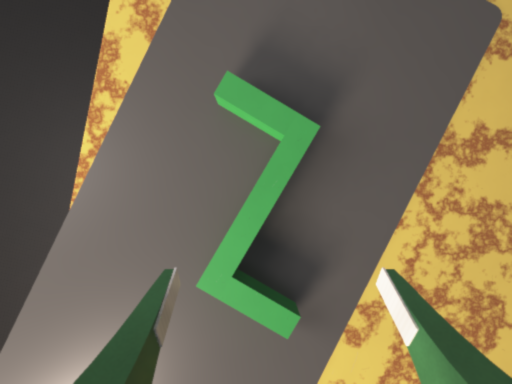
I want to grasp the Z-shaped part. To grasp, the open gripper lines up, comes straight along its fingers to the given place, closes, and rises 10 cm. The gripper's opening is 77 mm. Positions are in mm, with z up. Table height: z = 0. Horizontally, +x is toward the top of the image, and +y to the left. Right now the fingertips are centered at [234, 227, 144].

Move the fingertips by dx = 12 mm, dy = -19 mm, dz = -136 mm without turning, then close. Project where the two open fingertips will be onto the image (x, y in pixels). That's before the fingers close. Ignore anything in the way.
[243, 210] and [326, 210]

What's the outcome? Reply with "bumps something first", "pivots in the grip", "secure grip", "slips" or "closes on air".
bumps something first

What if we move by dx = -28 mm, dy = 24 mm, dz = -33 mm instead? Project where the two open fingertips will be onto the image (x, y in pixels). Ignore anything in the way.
[152, 307] and [301, 307]

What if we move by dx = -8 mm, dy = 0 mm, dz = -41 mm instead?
[201, 263] and [341, 263]

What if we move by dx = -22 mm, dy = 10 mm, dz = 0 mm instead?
[153, 331] and [352, 331]

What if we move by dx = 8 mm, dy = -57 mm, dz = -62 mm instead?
[298, 228] and [420, 228]
